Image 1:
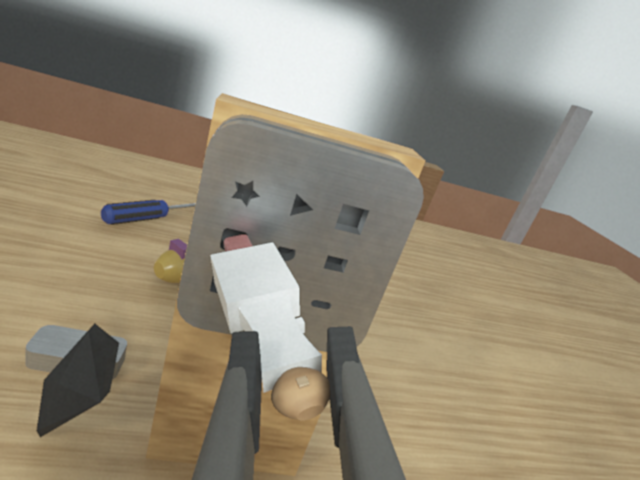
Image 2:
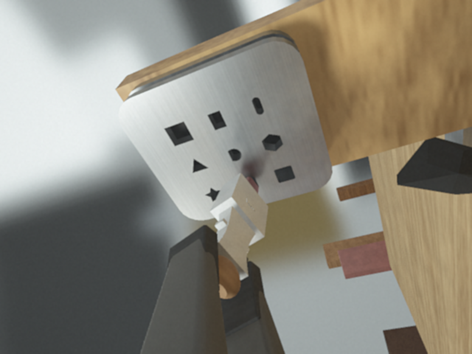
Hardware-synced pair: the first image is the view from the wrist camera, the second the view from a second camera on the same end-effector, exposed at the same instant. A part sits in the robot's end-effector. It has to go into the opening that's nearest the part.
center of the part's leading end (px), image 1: (236, 246)
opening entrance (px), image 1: (233, 240)
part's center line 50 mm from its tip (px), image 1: (283, 350)
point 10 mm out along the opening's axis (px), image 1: (230, 254)
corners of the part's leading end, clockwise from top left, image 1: (223, 238), (247, 233), (249, 253), (225, 258)
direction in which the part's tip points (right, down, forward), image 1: [-0.37, -0.48, 0.79]
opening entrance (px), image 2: (248, 184)
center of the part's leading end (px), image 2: (248, 186)
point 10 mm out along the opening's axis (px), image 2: (248, 199)
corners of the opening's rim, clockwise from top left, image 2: (237, 180), (253, 175), (259, 188), (243, 193)
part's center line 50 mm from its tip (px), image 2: (229, 249)
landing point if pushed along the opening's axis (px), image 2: (248, 182)
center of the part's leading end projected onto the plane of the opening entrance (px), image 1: (237, 242)
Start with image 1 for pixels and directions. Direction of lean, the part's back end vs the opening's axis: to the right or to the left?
right
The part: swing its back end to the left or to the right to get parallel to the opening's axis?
left
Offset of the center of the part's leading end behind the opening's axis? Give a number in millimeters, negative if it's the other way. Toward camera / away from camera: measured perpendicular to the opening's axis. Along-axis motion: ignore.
0
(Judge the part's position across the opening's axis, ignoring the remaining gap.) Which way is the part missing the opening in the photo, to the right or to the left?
It's missing it to the right.
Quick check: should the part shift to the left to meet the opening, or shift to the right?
It should shift to the left.
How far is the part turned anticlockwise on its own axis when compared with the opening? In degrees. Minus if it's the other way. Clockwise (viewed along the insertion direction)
18
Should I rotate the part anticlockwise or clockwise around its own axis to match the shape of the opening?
clockwise
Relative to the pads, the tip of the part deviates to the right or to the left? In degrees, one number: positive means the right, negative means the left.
-17
